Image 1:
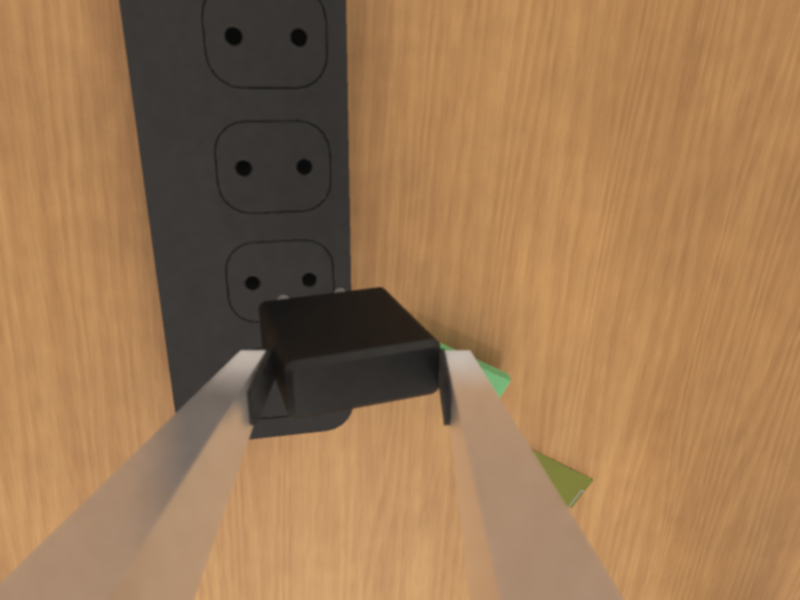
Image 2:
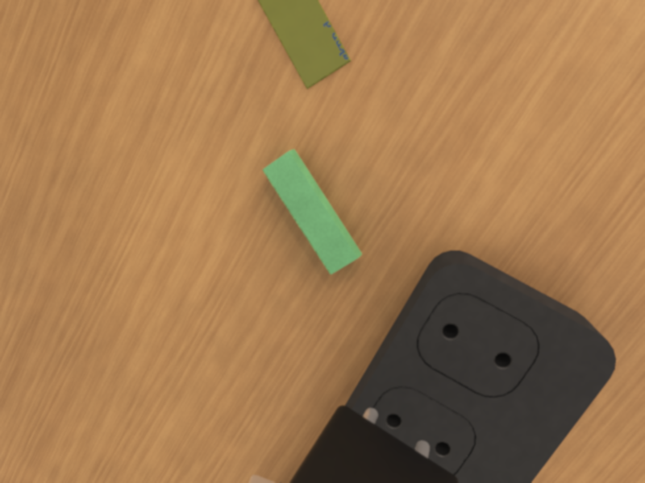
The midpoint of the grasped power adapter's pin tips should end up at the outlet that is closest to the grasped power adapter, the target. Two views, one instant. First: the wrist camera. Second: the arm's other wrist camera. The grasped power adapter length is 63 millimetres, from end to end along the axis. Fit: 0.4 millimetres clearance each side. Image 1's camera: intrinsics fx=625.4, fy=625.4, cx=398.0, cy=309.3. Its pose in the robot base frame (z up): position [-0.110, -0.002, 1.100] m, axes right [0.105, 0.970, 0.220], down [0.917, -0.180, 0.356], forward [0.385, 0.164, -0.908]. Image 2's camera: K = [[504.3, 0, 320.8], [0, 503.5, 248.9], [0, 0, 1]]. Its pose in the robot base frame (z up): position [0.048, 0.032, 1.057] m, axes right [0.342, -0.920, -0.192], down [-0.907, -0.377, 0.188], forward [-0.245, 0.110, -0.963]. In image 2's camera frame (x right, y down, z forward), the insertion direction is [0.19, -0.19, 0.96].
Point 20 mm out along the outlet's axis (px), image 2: (417, 470)
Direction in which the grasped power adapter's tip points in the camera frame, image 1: [-0.34, -0.34, 0.87]
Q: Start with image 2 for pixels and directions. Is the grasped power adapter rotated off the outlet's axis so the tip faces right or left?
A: Right
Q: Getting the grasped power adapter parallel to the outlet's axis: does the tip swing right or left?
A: Left
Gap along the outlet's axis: 9.3 mm
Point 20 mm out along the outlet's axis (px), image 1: (284, 302)
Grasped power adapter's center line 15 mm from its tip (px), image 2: (389, 452)
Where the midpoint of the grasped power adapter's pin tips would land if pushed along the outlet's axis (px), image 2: (398, 415)
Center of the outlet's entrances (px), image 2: (418, 435)
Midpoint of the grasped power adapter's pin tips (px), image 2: (397, 429)
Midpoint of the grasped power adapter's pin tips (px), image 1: (311, 297)
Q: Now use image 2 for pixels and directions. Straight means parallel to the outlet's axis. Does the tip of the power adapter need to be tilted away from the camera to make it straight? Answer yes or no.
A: no
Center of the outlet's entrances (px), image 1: (281, 281)
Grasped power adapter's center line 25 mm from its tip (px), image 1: (330, 324)
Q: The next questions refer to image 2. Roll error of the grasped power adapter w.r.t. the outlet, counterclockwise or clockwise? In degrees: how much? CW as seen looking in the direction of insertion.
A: 1 degree counterclockwise
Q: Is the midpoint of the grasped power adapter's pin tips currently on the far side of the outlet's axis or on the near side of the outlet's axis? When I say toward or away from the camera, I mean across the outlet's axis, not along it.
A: Near side
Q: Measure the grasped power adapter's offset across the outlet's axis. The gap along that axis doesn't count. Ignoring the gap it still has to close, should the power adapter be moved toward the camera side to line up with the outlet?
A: No
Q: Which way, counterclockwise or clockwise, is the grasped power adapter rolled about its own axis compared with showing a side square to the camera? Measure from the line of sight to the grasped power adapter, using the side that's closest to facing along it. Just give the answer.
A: Clockwise
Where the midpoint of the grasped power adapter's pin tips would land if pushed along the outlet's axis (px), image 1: (309, 288)
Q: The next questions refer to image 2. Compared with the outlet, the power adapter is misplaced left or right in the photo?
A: Left
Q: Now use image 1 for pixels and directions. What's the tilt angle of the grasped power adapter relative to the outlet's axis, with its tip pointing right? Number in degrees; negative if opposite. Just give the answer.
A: -7
